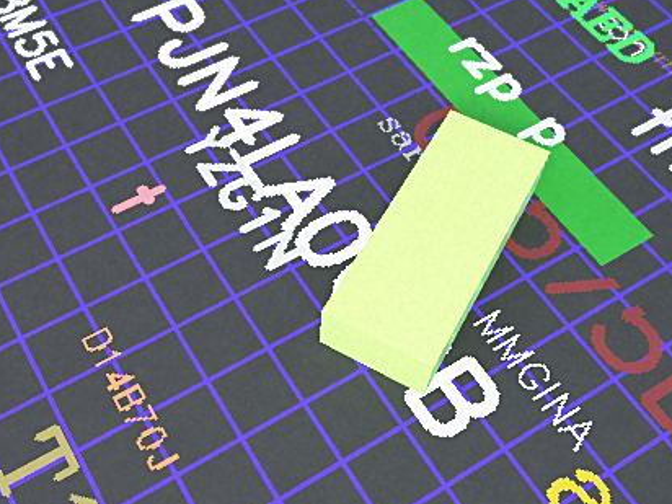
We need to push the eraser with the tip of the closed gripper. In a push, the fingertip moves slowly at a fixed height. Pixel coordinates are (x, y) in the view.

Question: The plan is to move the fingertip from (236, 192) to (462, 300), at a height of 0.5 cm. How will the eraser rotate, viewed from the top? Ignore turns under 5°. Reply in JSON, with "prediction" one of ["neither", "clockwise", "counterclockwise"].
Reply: {"prediction": "counterclockwise"}
